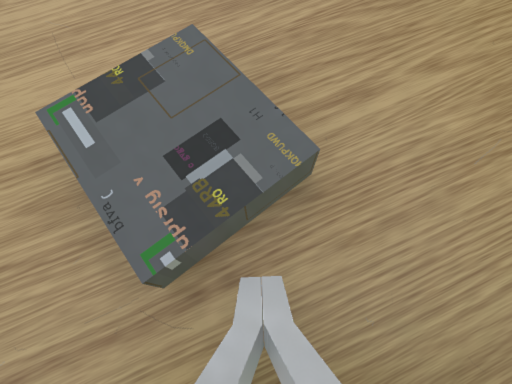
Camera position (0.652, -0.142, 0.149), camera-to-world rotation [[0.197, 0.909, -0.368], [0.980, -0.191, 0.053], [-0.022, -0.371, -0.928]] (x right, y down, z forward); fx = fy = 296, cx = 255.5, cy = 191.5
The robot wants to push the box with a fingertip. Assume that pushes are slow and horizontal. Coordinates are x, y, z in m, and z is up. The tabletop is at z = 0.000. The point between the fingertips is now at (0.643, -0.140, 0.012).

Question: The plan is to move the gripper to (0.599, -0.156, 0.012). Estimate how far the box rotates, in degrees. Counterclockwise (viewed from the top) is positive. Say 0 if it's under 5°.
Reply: 0

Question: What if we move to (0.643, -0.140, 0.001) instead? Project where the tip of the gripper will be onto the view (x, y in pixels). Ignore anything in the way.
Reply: (261, 289)

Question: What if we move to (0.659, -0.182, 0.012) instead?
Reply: (171, 348)

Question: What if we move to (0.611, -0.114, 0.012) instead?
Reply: (302, 208)

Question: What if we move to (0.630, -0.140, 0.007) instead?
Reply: (256, 260)
